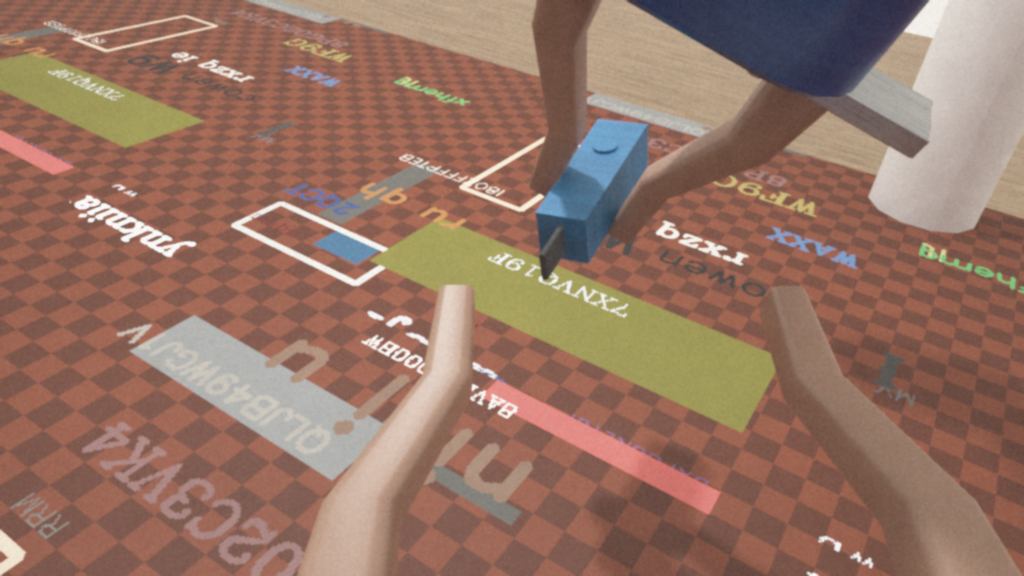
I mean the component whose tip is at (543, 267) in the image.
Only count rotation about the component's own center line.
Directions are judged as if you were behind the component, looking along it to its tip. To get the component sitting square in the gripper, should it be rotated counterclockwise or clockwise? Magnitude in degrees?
28 degrees counterclockwise
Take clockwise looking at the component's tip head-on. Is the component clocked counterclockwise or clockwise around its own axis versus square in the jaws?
counterclockwise
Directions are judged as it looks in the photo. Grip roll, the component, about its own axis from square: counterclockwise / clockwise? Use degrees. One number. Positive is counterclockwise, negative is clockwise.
28
